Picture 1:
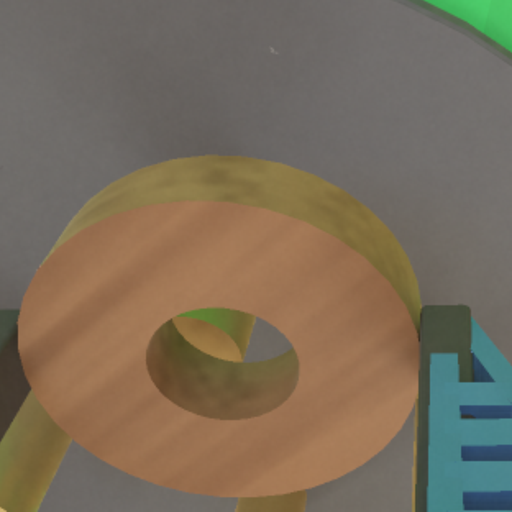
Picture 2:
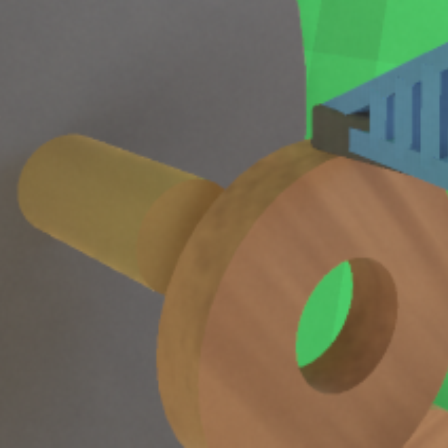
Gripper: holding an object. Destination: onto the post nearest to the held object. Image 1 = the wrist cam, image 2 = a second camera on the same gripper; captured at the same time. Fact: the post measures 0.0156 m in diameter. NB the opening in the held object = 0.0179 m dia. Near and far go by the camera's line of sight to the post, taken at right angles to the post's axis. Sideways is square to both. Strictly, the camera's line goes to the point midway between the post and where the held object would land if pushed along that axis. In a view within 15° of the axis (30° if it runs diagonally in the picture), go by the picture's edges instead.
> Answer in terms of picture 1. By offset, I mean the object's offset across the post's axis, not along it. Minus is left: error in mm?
4.5 mm
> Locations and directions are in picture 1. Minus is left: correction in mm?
-4.5 mm
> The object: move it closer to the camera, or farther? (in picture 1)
Farther
